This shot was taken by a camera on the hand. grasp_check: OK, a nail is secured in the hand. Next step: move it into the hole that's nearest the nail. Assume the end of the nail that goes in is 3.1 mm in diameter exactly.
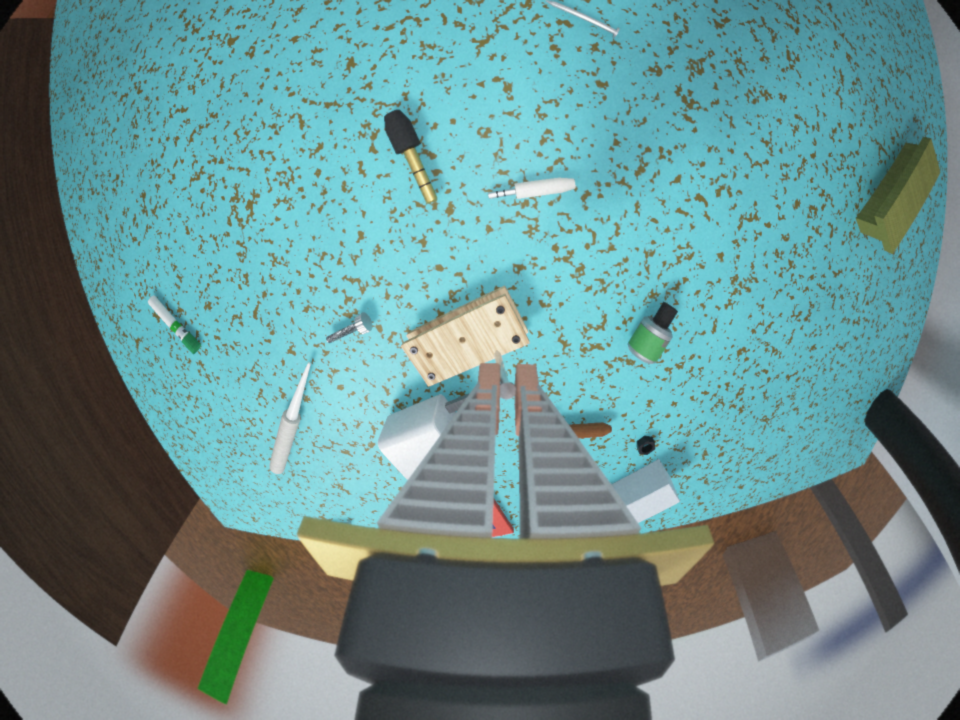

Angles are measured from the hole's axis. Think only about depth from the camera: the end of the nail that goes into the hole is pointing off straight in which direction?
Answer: Away from the camera

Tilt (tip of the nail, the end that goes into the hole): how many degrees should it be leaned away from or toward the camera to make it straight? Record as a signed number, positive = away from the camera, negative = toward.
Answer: -6°

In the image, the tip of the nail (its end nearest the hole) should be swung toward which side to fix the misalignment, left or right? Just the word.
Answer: right

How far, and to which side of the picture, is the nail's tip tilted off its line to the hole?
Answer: 6° to the left

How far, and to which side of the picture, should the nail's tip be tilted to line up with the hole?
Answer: 6° to the right
